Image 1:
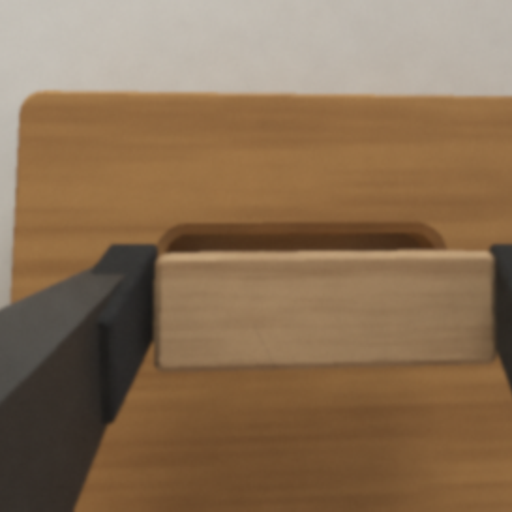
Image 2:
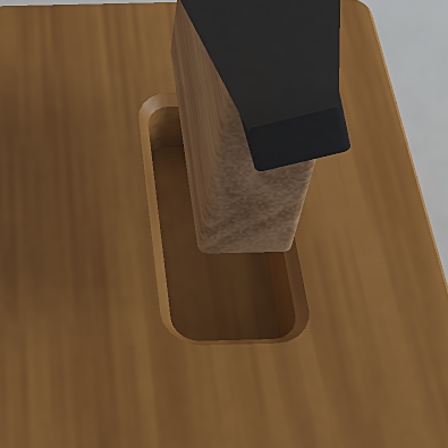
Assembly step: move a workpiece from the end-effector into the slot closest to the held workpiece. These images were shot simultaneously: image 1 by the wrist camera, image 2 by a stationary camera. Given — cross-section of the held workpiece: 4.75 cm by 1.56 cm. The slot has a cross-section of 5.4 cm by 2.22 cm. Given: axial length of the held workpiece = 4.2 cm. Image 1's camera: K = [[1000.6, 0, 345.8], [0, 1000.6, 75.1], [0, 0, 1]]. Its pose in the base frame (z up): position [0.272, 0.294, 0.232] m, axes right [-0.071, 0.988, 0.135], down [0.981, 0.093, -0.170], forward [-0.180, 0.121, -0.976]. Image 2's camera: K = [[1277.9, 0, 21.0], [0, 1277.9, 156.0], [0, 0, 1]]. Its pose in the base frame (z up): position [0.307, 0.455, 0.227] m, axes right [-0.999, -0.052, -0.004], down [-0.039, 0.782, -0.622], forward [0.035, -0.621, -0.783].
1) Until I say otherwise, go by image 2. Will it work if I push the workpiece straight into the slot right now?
Yes. It's lined up and straight, so push it straight in.
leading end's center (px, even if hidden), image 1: (302, 296)
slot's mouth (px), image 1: (303, 290)
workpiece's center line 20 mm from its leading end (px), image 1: (313, 302)
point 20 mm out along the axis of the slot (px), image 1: (314, 294)
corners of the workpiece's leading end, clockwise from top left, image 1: (173, 258), (427, 255), (429, 333), (171, 339)
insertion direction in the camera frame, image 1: [-0.14, 0.17, 0.98]
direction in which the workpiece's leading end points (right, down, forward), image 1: [-0.13, 0.17, 0.98]
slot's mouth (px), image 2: (218, 208)
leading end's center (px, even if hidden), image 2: (226, 144)
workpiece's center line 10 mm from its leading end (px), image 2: (233, 107)
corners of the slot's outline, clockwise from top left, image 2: (146, 100), (257, 97), (301, 332), (174, 335)
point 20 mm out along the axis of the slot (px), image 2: (232, 140)
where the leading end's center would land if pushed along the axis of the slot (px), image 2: (215, 200)
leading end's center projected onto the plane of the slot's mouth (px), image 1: (294, 292)
